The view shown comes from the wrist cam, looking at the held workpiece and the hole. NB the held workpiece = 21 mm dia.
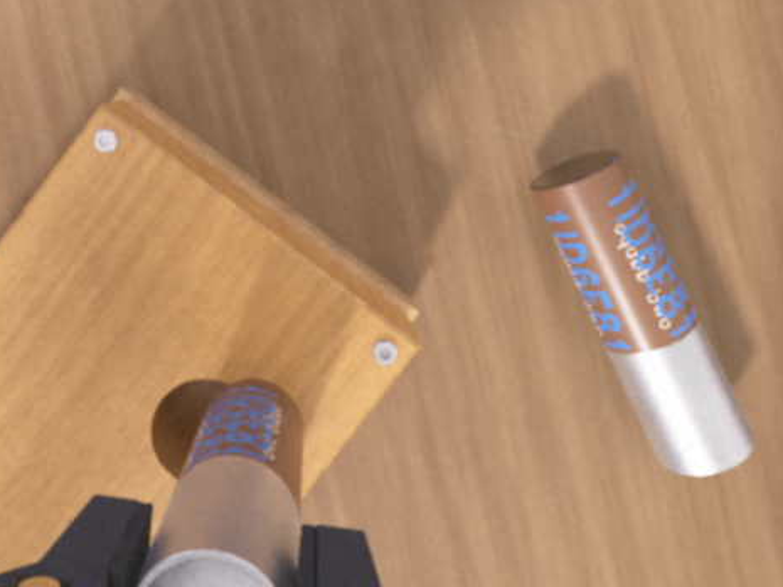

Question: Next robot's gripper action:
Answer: Tilt the held workpiece's back end 3° right and 4° away from the camera, pivoting on its leading end. Move the held workpiece 9.6 mm left and 3.1 mm away from the camera. Then slide it straight in.
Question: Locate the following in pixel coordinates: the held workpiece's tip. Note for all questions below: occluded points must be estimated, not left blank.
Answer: [253, 429]
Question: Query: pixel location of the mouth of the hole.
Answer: [205, 433]
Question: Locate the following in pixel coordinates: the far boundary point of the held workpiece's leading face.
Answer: [244, 480]
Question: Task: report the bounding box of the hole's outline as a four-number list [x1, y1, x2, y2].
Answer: [150, 378, 260, 488]
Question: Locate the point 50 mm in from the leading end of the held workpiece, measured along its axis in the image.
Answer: [225, 555]
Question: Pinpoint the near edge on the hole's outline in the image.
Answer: [214, 379]
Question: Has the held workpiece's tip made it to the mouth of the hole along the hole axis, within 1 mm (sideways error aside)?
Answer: yes
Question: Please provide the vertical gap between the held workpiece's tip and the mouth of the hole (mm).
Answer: 1.0 mm
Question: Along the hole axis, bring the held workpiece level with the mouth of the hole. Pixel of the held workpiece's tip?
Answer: [253, 427]
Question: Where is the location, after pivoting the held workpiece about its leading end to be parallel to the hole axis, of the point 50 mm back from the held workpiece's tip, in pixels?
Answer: [237, 583]
